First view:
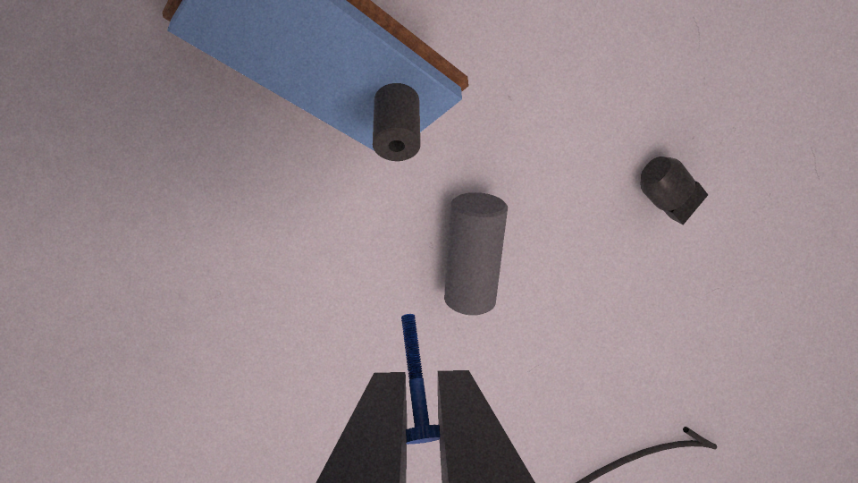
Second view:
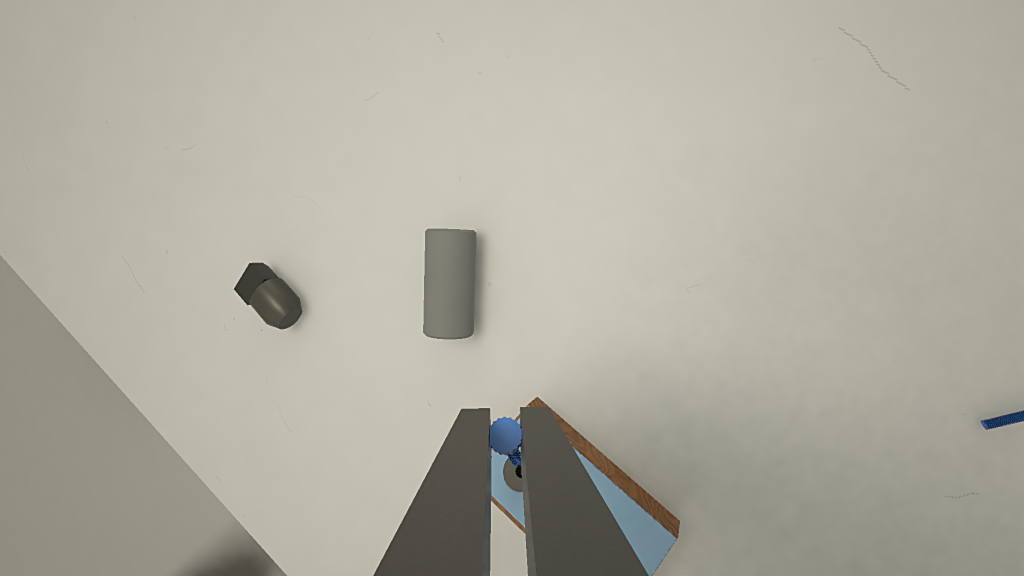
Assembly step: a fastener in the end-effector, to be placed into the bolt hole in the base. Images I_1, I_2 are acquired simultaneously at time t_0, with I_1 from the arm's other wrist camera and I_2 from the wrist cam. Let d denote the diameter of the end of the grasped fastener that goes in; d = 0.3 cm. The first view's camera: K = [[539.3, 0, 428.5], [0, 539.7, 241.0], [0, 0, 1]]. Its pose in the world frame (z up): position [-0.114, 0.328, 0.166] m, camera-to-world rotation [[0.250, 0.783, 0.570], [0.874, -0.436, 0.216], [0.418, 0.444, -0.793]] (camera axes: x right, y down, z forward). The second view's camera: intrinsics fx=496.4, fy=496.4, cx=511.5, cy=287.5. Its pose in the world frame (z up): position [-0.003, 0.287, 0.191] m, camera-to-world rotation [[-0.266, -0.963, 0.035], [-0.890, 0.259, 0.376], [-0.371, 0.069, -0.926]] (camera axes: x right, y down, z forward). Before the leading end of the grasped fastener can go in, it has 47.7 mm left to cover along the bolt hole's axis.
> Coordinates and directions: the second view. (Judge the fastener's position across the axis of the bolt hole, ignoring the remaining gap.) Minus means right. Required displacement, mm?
-2.6 mm
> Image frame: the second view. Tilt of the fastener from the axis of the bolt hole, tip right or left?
Right
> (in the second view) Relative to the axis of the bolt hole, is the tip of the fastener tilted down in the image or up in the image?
Down
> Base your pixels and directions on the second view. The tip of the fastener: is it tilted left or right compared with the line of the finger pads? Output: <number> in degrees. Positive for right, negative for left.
+6
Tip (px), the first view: (408, 316)
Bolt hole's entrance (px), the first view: (396, 146)
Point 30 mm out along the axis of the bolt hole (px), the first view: (395, 244)
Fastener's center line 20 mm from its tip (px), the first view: (420, 415)
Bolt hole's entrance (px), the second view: (521, 471)
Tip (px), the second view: (516, 459)
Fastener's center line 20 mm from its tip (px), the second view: (507, 440)
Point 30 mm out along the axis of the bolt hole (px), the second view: (524, 464)
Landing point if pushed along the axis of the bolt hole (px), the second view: (513, 471)
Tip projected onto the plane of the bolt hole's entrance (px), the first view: (406, 146)
